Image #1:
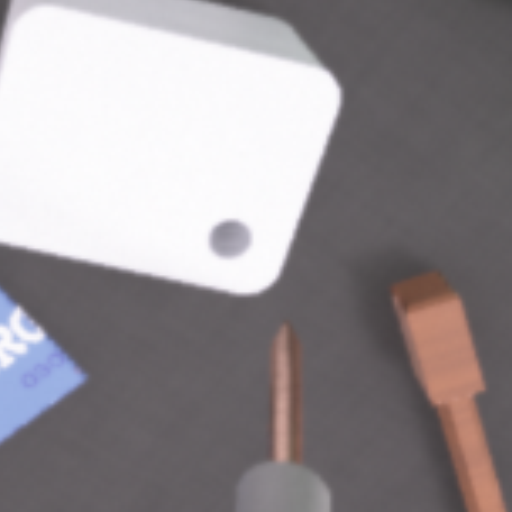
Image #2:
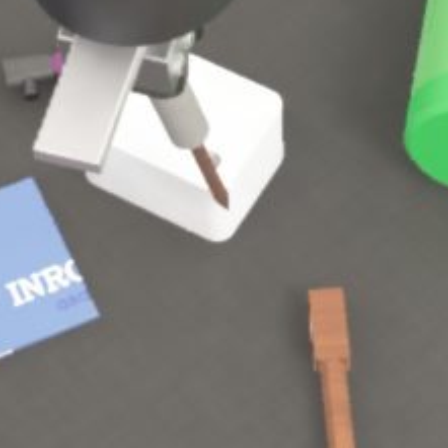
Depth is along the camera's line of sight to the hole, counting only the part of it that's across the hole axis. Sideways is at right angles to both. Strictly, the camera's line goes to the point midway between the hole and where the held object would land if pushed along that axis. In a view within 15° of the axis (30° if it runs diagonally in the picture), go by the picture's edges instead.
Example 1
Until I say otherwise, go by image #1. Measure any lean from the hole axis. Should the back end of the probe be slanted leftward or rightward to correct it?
It should be slanted rightward.

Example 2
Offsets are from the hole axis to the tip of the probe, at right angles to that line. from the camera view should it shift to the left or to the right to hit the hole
to the left

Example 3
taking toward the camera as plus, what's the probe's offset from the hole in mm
-18 mm

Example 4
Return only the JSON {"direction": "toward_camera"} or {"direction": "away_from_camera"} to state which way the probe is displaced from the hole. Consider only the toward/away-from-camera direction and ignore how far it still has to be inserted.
{"direction": "away_from_camera"}

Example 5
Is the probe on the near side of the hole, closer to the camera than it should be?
No
